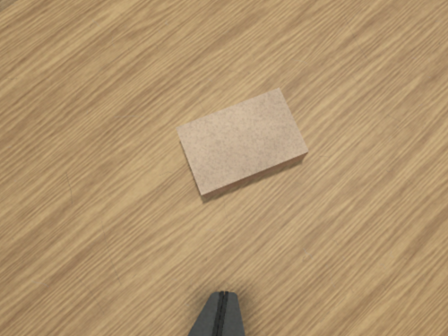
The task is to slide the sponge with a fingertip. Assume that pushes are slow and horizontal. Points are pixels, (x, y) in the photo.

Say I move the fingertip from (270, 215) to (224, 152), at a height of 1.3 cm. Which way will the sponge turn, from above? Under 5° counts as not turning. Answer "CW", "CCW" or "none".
CW
